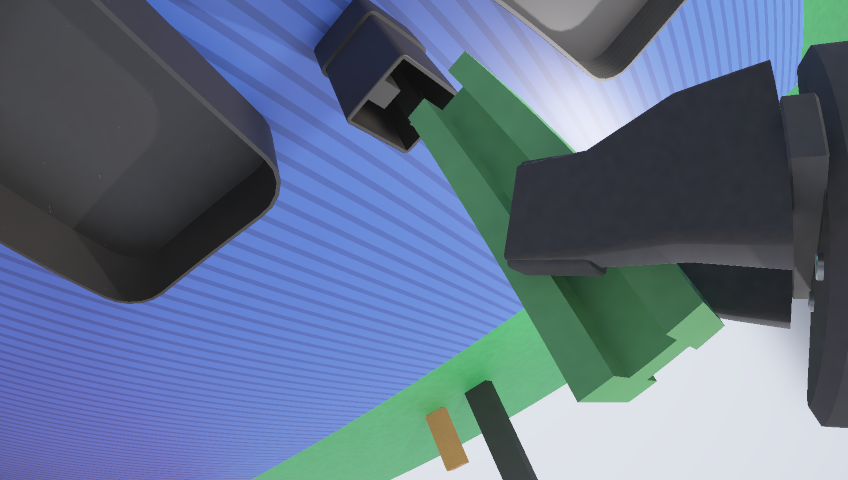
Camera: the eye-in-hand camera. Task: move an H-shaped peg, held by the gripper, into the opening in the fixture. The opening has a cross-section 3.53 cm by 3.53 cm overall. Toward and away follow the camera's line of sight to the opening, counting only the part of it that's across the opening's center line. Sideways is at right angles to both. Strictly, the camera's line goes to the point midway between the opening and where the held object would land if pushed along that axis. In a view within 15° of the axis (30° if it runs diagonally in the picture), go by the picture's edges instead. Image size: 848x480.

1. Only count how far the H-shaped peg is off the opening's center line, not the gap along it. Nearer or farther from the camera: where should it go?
farther
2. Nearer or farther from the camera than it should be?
nearer
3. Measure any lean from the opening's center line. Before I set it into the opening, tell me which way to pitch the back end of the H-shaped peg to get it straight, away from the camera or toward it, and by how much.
Away from the camera by 5.1°
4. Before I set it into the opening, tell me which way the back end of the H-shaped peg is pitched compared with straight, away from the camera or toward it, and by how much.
Toward the camera by 5.1°
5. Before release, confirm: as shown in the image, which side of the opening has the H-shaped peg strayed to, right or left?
Right
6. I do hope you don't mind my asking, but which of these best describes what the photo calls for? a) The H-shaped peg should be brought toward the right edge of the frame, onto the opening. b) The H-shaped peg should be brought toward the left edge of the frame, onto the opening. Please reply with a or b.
b
